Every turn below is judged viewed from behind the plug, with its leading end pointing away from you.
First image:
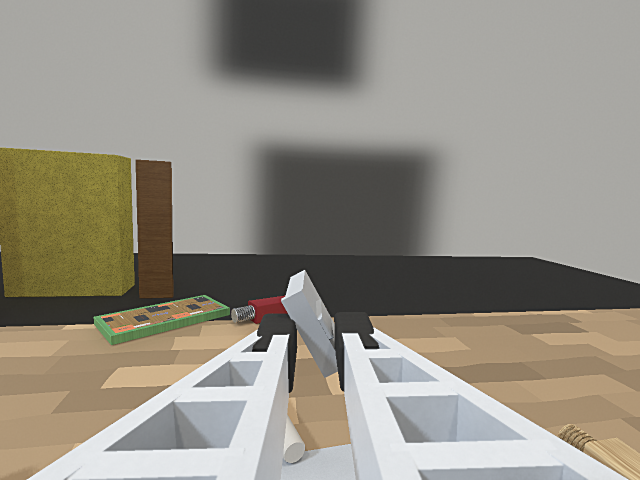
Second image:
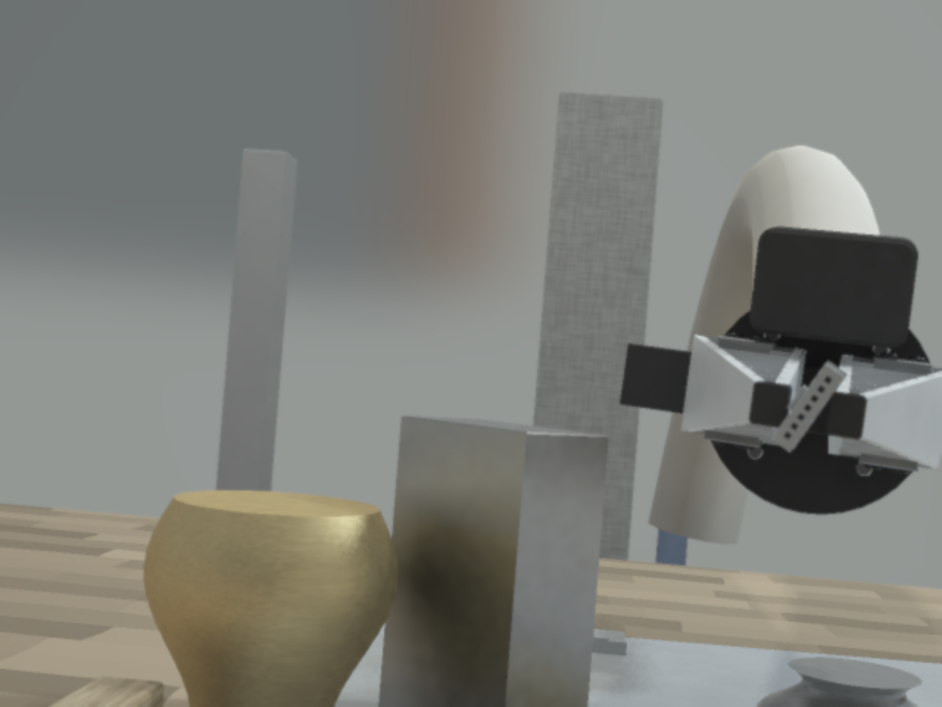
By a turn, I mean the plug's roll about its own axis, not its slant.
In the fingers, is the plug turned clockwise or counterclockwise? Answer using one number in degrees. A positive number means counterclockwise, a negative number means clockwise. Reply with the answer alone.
27

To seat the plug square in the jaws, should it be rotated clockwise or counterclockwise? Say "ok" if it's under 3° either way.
clockwise
